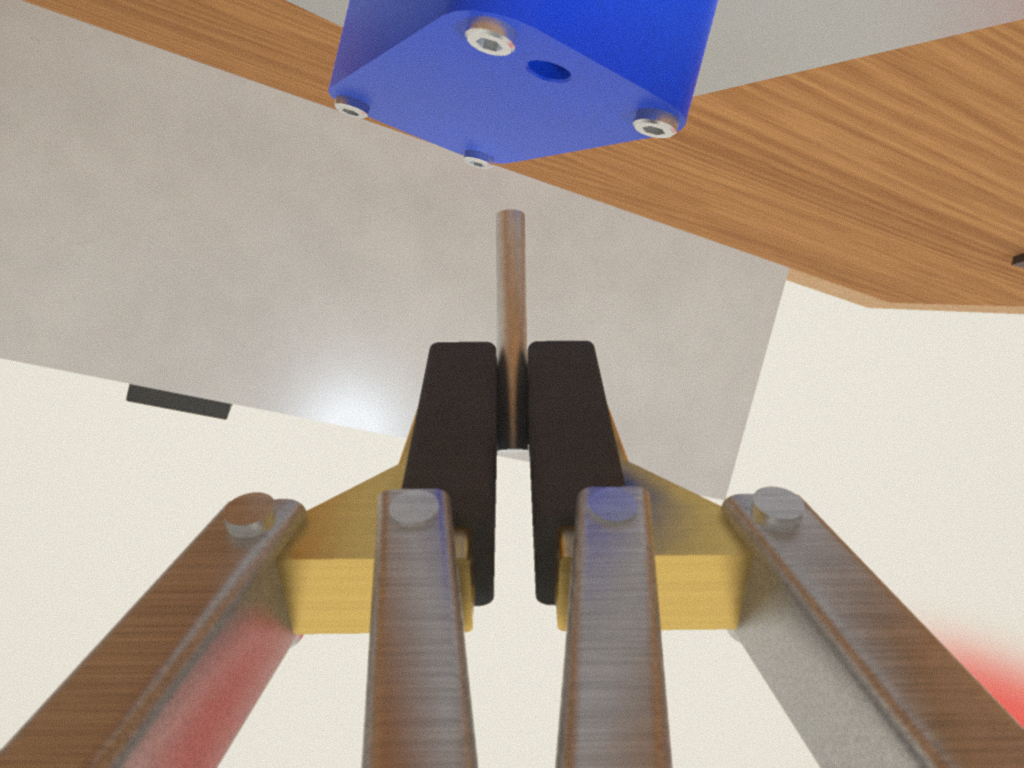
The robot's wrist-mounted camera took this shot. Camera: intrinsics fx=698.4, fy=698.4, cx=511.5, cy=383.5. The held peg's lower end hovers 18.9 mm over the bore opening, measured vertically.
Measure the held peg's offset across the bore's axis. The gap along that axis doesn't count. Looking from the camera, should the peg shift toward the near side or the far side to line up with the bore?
Near side
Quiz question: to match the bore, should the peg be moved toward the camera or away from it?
Toward it
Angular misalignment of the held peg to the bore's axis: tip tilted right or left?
left
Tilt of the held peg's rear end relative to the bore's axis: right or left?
right
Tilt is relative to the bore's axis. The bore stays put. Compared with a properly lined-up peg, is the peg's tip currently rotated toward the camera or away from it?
The tip is rotated 15° away from the camera.
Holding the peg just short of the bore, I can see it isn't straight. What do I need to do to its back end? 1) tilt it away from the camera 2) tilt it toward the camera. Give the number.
1
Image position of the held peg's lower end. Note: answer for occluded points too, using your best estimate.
(510, 215)
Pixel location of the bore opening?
(548, 71)
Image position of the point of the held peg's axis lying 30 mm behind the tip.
(512, 421)
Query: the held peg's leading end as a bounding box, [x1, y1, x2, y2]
[495, 209, 525, 221]
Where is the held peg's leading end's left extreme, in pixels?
(495, 215)
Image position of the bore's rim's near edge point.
(550, 63)
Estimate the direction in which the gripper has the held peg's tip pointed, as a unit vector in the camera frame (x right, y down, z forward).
[-0.01, -0.98, 0.19]
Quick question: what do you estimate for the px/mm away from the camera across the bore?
2.9
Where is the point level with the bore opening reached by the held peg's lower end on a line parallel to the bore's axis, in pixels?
(543, 86)
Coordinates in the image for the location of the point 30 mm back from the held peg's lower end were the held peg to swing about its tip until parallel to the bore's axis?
(459, 415)
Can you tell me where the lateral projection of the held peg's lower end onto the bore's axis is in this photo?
(513, 209)
